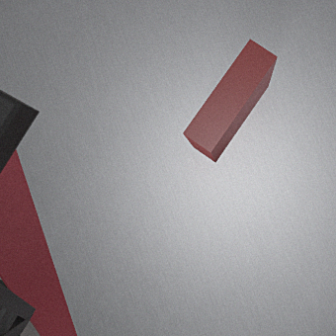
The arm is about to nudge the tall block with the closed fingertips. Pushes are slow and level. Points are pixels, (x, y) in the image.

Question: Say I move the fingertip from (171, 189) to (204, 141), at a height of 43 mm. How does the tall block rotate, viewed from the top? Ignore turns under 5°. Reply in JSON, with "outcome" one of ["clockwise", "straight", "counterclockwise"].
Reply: {"outcome": "straight"}
